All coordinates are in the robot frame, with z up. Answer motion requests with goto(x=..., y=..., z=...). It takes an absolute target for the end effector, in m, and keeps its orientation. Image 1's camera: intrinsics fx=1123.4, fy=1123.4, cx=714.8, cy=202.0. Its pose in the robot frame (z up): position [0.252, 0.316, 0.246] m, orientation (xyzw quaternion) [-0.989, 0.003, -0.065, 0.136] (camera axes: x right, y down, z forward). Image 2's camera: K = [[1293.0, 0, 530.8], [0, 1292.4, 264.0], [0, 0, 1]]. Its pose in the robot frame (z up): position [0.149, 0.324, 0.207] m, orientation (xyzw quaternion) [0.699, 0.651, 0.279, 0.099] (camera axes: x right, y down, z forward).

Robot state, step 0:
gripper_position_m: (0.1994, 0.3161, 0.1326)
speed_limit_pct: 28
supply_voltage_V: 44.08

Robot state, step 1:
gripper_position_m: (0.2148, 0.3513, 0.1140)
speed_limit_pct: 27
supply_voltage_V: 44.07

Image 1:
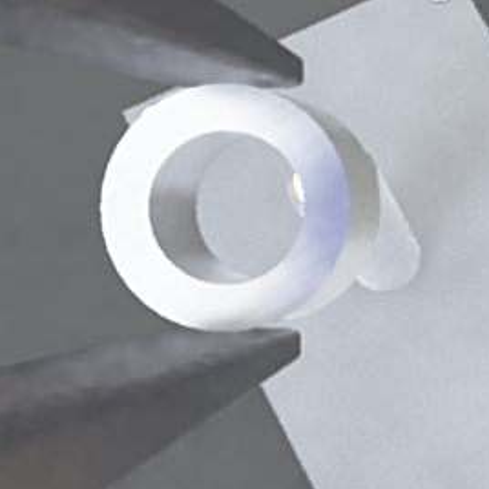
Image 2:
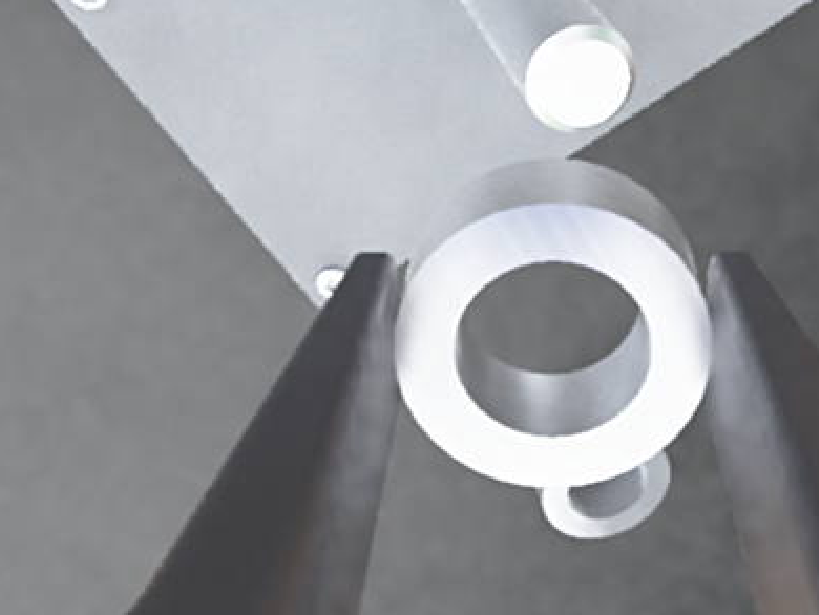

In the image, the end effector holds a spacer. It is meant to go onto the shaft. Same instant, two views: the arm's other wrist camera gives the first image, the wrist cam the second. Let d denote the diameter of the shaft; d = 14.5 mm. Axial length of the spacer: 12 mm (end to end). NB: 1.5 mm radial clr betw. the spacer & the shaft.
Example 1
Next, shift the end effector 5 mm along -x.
goto(x=0.2098, y=0.3513, z=0.1140)
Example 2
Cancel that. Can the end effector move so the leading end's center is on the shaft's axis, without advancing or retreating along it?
goto(x=0.2129, y=0.3681, z=0.1140)
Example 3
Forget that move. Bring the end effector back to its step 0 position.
goto(x=0.1994, y=0.3161, z=0.1326)
